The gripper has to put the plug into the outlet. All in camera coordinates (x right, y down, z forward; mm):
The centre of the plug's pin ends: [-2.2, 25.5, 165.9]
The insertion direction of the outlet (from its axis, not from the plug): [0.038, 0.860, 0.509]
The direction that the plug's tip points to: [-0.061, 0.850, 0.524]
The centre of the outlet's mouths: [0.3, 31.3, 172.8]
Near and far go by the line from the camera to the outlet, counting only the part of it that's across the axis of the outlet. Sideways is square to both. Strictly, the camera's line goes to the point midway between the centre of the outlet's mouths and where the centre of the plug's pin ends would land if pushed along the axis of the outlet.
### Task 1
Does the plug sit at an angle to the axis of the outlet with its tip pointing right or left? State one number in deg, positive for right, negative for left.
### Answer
-6
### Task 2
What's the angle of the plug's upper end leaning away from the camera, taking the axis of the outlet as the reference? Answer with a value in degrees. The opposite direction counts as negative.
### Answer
-1
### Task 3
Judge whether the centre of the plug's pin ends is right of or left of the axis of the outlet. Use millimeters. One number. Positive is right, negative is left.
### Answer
-2
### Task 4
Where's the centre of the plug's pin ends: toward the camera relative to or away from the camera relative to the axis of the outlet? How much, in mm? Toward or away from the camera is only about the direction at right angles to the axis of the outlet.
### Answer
3 mm toward
